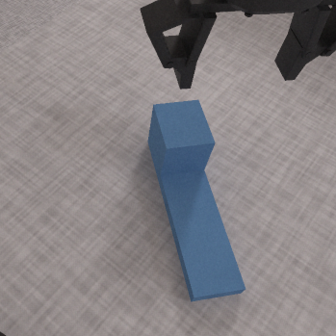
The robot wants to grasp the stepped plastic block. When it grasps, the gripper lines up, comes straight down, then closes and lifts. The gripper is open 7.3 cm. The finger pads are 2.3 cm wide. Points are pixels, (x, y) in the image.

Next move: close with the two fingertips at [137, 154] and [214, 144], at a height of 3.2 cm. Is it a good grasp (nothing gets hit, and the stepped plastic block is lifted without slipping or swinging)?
Yes.
